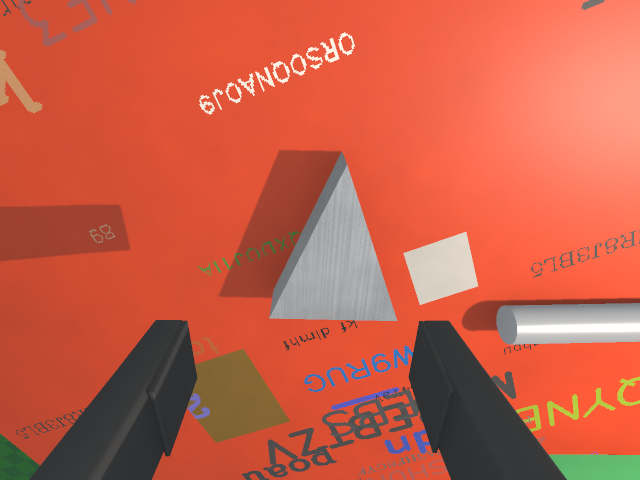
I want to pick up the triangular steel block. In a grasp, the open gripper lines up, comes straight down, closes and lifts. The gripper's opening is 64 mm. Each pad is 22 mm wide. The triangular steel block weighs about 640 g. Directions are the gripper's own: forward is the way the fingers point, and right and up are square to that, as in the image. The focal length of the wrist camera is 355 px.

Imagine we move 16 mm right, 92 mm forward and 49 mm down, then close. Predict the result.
A finger hits the triangular steel block on the way in.
